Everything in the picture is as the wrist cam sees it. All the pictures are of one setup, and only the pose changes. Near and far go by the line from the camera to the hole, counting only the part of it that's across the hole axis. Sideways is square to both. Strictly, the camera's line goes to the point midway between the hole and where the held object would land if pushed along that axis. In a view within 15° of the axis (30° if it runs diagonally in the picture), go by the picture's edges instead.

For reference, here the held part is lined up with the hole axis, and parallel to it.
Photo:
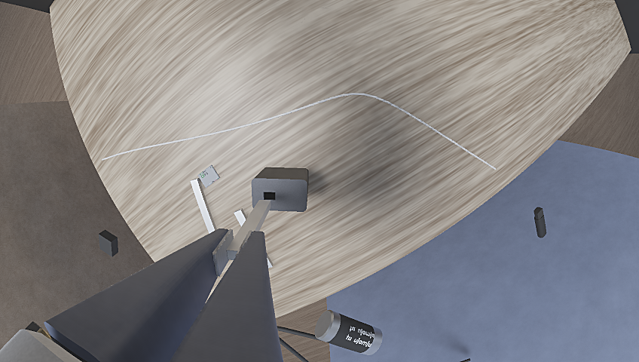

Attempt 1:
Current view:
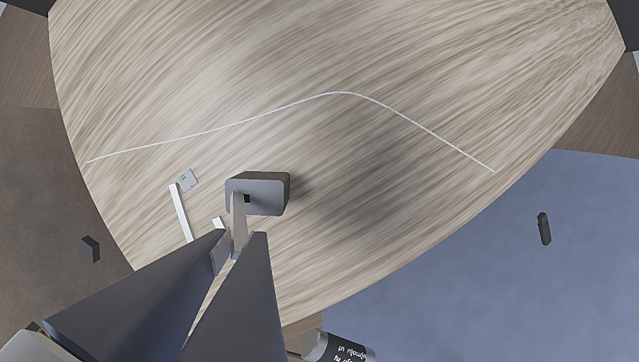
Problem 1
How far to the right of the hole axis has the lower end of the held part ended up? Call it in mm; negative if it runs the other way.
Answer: -4.1
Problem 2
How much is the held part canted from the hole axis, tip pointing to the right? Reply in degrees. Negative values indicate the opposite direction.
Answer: -17.7
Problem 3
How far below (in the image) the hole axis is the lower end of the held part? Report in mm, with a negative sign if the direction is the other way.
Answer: -2.8
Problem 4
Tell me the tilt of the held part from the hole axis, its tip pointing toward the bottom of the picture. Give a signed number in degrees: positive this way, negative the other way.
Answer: -10.9
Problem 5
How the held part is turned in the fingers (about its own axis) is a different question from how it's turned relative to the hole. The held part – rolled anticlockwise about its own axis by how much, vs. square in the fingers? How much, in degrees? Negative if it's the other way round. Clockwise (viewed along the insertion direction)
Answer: -27.3
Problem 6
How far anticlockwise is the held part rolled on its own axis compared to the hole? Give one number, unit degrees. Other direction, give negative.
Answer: -25.6
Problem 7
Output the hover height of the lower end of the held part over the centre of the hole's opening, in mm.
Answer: 3.1

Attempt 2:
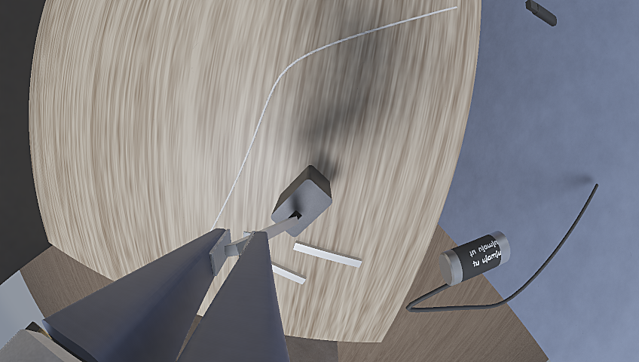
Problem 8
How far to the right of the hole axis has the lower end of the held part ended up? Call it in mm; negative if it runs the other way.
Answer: -1.1
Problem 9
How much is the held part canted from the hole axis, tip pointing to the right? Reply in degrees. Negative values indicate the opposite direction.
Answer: 19.6
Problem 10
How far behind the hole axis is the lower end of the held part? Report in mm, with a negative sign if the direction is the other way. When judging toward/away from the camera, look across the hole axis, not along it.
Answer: -1.9
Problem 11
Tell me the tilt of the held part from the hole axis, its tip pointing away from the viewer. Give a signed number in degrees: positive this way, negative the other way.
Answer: 9.9
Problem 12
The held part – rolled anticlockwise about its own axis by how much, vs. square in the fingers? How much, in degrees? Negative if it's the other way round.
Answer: 19.0
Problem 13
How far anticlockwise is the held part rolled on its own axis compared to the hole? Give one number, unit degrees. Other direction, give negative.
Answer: -27.0
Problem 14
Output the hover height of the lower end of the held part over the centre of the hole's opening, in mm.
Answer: 11.2

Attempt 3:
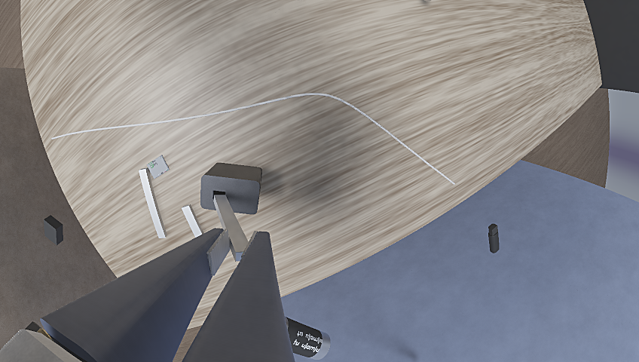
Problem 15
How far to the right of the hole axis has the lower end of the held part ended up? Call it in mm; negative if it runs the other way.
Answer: 1.7
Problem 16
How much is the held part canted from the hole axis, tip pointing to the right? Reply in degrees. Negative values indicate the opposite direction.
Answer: -19.8
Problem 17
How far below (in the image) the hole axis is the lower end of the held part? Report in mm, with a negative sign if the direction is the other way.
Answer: 0.3
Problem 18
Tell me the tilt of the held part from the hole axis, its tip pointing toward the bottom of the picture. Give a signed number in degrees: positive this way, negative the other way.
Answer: -4.0
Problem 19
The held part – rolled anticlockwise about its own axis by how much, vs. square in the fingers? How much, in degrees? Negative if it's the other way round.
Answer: -9.8
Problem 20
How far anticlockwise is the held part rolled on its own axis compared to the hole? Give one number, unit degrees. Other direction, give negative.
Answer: -0.9
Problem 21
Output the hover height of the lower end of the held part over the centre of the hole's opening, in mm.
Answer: 6.1

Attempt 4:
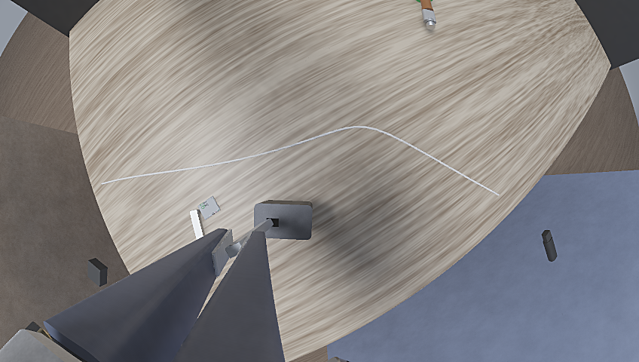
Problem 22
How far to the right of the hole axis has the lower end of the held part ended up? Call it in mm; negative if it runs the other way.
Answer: -3.2
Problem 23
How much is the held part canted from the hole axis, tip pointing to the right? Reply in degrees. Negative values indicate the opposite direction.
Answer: 1.3
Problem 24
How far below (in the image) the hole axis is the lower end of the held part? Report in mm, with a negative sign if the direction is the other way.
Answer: 0.1
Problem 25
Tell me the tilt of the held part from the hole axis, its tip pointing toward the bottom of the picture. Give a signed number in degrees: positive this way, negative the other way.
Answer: -1.0
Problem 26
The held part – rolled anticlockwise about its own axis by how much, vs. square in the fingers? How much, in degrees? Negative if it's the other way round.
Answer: 28.8
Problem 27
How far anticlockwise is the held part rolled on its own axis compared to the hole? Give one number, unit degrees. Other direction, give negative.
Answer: 28.7
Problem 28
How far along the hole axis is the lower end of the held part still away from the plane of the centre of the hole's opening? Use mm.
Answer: Unclear when looking along the axis: about 0 to 17 mm. A side view would help.

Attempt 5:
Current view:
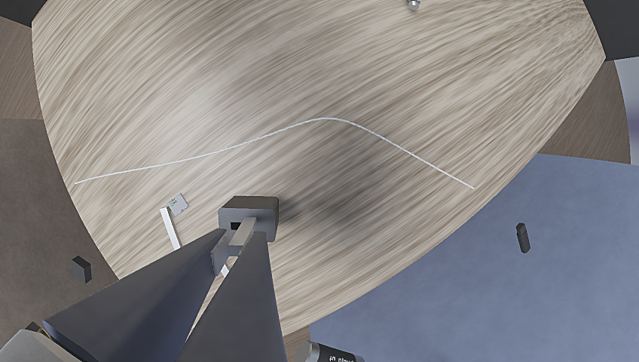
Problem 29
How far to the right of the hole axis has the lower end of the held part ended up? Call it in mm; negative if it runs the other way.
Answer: 12.3
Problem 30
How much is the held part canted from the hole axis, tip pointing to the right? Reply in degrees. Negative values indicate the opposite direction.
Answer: -5.3
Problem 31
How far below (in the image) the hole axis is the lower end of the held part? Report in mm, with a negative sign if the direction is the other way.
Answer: -5.6
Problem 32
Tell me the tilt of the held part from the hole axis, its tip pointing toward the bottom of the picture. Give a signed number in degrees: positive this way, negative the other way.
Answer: 6.5
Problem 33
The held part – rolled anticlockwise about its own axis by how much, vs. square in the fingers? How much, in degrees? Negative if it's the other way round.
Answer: 1.1
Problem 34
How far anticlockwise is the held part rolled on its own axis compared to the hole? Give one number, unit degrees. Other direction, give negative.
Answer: 0.0
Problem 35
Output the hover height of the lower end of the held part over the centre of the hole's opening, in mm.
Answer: 3.0

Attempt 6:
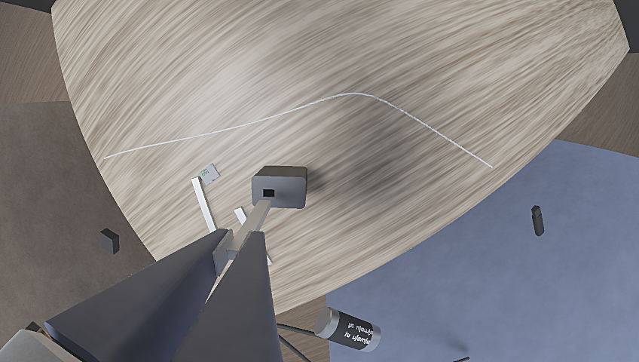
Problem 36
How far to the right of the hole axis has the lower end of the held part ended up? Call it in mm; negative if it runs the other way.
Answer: 1.3
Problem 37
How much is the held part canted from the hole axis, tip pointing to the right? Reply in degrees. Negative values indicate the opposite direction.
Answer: 0.0
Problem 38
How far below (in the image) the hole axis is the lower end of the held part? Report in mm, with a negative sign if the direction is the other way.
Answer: 0.9
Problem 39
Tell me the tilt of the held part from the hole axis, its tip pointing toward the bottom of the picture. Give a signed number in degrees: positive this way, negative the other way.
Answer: 0.0
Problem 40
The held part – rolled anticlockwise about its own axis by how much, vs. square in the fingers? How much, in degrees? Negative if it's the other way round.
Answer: 0.0
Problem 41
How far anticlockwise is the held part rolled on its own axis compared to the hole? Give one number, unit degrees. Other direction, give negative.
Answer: 0.0
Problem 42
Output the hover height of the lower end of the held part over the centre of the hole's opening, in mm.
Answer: 22.7
